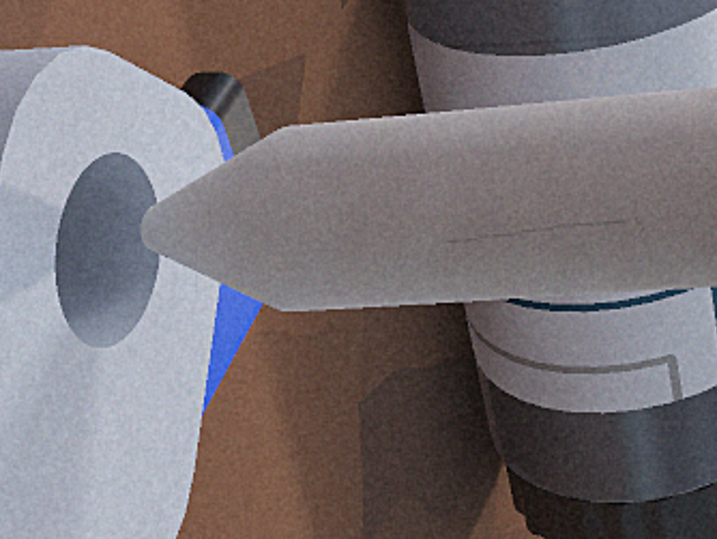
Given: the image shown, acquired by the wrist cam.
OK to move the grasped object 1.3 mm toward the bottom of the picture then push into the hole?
Not yet. Tilt the grasped object's tail end 10° away from the viewer, pivoting on its tip. Then make that move, and slide it straight in.
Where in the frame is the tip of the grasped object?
(155, 228)
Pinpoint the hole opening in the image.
(111, 249)
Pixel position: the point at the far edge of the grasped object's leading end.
(170, 227)
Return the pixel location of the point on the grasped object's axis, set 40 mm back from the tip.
(694, 187)
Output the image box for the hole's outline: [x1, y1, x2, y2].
[55, 153, 160, 348]
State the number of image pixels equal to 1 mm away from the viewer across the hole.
8.0
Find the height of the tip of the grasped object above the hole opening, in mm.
3.4 mm
